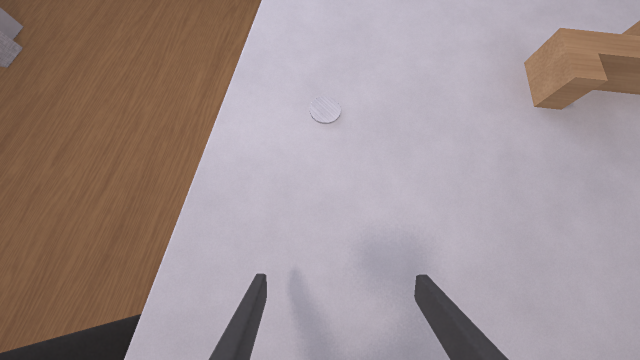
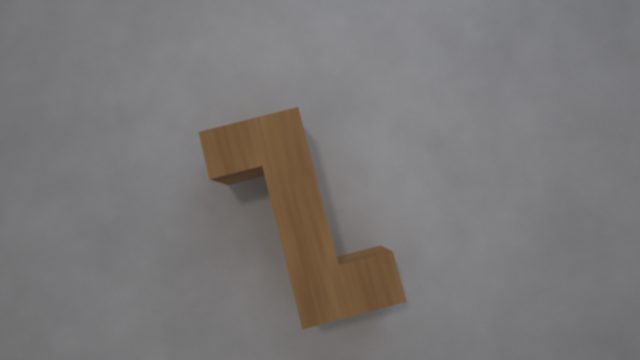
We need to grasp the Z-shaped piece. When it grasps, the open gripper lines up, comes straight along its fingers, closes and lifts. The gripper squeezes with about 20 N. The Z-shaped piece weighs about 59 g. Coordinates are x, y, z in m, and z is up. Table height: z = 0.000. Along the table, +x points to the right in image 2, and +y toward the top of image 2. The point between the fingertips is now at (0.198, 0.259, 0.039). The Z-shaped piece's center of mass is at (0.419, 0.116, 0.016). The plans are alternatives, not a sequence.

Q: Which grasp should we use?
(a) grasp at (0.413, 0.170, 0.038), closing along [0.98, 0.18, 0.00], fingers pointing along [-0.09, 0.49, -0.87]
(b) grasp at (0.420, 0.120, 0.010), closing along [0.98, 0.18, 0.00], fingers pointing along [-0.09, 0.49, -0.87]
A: (b)
